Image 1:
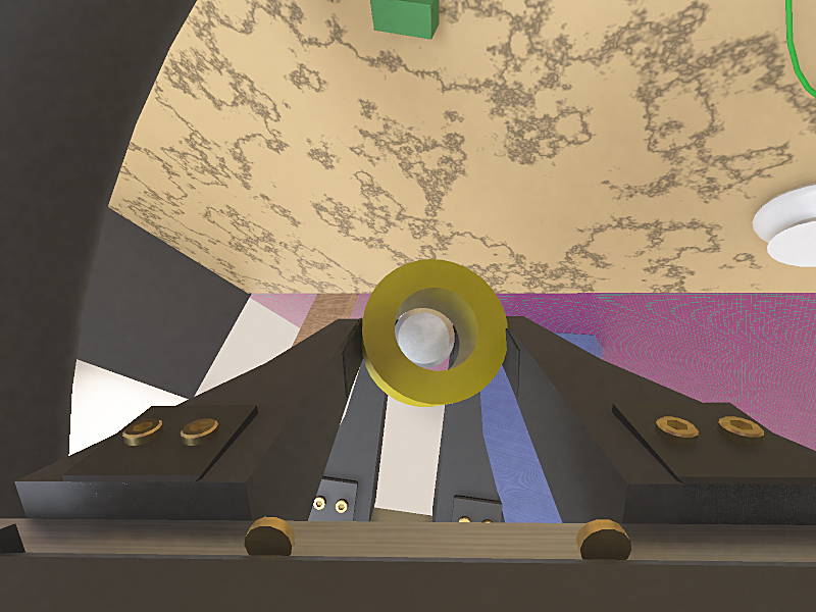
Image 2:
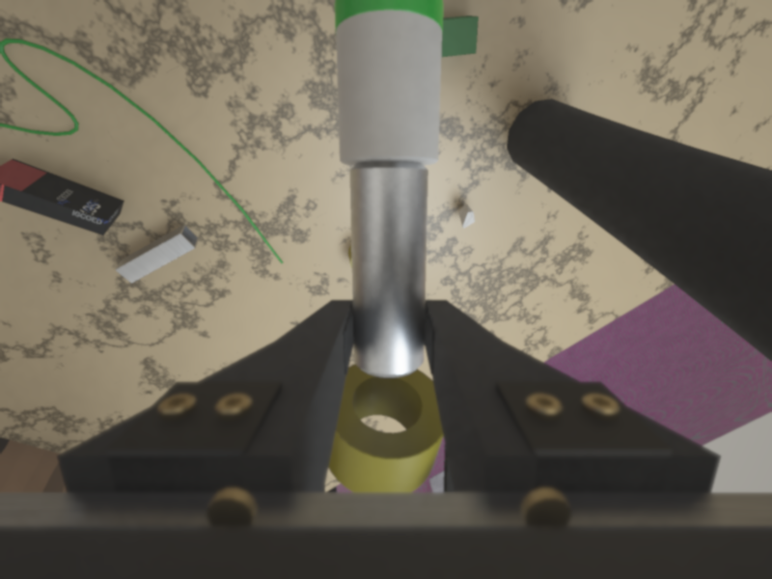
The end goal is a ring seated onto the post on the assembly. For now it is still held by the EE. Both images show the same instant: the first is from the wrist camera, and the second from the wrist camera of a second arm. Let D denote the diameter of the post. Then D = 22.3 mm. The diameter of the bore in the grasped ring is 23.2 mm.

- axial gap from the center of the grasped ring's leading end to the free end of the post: 14 mm
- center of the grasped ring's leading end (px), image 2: [387, 401]
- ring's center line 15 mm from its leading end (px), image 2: [381, 431]
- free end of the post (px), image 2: [388, 363]
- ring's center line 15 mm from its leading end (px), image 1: [432, 332]
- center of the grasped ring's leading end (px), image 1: [424, 342]
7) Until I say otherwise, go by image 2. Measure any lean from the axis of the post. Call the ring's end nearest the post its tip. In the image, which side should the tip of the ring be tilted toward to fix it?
Left
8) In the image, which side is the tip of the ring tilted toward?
Right
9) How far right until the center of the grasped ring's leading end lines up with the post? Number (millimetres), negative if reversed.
0
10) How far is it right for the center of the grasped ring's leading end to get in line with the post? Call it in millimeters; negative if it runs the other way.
0
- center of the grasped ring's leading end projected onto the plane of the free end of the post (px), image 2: [387, 363]
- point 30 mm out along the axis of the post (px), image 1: [422, 349]
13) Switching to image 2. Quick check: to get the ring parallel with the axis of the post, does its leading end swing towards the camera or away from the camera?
away
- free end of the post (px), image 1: [423, 338]
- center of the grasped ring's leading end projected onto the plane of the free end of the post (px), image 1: [424, 338]
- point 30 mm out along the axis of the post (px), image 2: [388, 445]
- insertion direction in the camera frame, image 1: [0.05, 0.00, 1.00]
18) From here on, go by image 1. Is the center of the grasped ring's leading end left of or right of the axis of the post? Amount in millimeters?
0 mm
